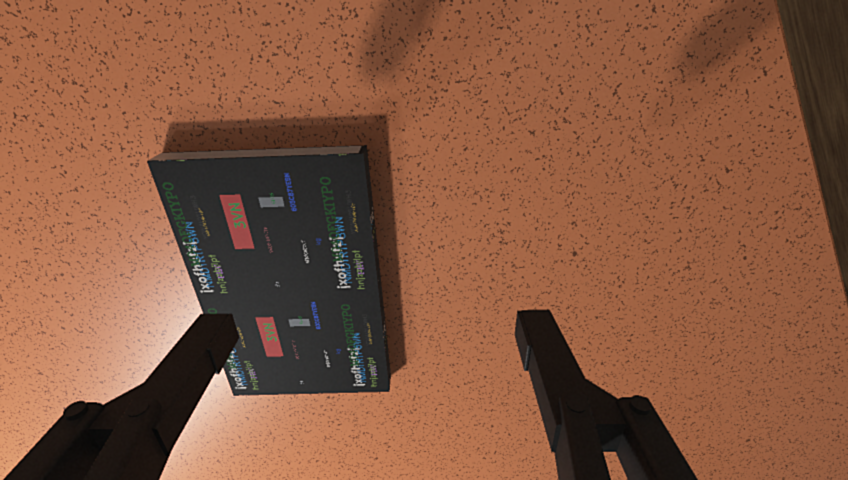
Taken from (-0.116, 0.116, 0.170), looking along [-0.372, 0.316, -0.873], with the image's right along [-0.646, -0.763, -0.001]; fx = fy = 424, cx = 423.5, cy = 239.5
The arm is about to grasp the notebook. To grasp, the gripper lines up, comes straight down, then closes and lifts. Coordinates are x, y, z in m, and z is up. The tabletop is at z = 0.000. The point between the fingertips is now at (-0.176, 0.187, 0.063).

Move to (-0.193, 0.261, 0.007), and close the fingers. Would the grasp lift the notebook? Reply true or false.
true
